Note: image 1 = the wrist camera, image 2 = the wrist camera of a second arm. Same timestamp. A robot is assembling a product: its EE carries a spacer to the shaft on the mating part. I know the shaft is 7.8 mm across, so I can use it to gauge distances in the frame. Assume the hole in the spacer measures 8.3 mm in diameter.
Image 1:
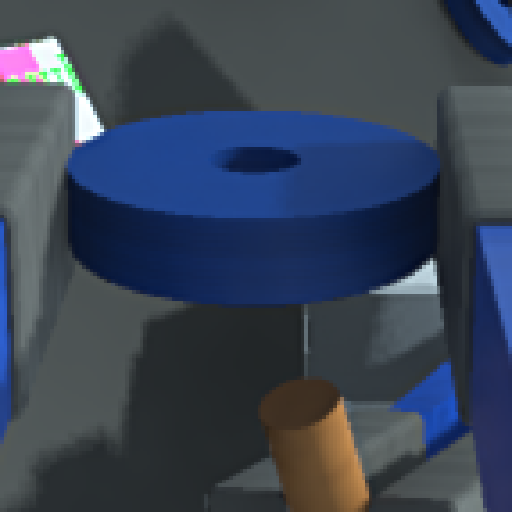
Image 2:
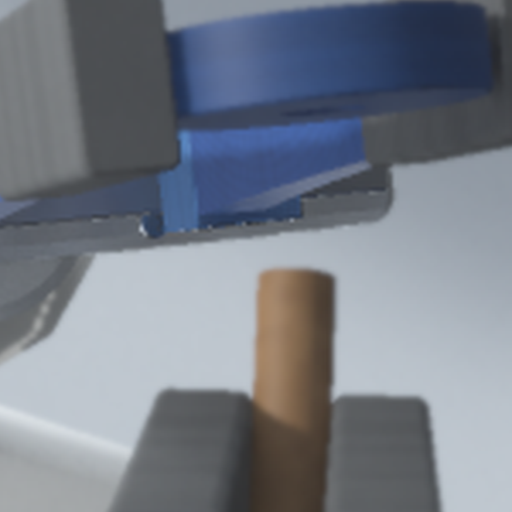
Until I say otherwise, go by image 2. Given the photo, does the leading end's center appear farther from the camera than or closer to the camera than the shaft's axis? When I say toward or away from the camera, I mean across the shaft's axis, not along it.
closer

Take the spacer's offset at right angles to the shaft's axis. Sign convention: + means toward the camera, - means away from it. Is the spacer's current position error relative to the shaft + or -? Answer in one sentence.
The error is +.

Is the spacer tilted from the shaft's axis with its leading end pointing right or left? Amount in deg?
right, 9 deg

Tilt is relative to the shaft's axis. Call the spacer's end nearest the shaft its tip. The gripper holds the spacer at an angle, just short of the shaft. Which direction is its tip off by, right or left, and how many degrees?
Right, 9 degrees

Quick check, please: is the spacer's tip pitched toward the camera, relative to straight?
No

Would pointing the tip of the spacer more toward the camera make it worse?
No
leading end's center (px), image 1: [254, 241]
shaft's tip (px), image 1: [299, 403]
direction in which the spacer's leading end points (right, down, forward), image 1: [-0.01, 0.95, 0.31]
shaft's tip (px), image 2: [297, 278]
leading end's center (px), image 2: [321, 111]
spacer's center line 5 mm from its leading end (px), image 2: [316, 58]
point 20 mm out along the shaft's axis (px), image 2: [304, 82]
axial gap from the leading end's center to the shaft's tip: 15.6 mm
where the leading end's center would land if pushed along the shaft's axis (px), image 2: [316, 267]
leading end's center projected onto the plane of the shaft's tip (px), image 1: [294, 375]
